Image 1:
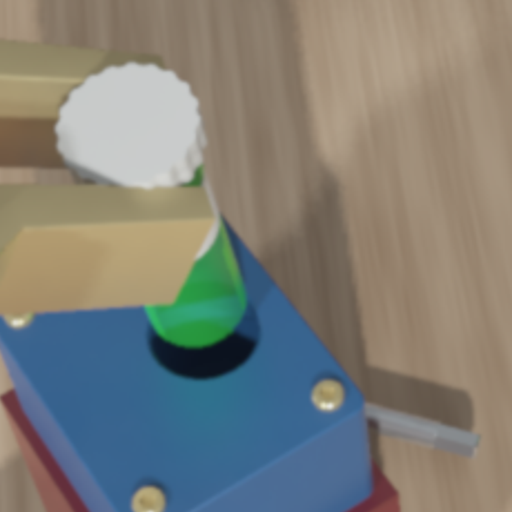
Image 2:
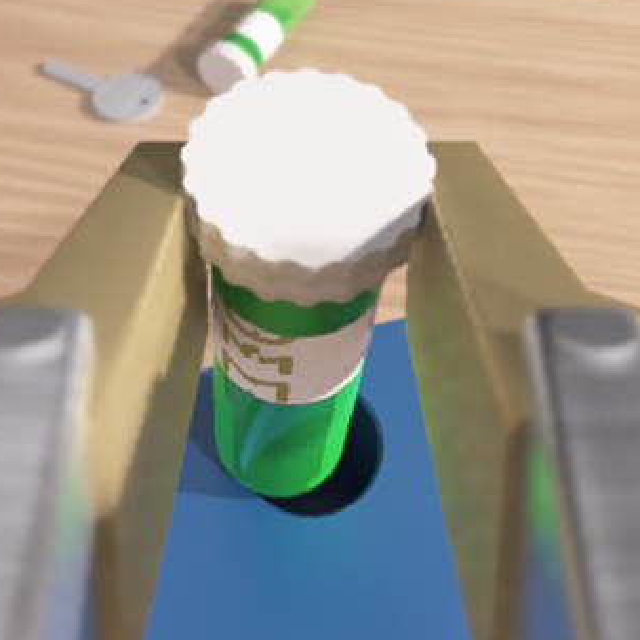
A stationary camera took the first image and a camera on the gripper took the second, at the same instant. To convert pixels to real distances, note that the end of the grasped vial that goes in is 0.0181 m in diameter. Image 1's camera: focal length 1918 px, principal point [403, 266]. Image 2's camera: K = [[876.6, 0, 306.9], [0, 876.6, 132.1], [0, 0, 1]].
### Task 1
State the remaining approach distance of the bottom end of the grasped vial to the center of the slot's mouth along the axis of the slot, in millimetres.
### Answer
2.5 mm
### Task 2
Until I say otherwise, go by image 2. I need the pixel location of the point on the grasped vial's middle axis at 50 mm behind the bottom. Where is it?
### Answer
[301, 231]
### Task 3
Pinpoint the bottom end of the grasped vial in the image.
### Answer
[279, 433]
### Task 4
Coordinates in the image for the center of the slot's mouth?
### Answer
[309, 442]
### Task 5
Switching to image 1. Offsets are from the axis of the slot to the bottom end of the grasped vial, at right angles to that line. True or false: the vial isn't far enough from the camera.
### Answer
False
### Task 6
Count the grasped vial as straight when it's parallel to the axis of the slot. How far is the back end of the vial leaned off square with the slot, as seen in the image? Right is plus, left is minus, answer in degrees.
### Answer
-4°
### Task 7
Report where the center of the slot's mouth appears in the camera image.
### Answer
[204, 330]
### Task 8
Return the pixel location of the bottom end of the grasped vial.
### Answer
[198, 304]
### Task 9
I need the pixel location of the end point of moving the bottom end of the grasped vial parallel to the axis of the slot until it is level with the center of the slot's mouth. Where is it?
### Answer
[199, 311]
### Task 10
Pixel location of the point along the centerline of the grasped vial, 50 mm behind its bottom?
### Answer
[142, 162]
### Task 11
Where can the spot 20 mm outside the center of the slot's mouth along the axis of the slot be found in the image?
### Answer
[190, 268]
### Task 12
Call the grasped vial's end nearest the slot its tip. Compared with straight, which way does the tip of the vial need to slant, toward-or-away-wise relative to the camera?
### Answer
Toward the camera
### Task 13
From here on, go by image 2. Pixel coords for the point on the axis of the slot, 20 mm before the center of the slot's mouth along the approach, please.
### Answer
[307, 369]
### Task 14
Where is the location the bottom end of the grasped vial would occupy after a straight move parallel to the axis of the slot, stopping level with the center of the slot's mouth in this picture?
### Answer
[280, 441]
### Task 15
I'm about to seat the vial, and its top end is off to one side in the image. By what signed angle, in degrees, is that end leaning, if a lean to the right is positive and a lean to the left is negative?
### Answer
4°
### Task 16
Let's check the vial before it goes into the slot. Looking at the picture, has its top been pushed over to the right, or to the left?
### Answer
Right
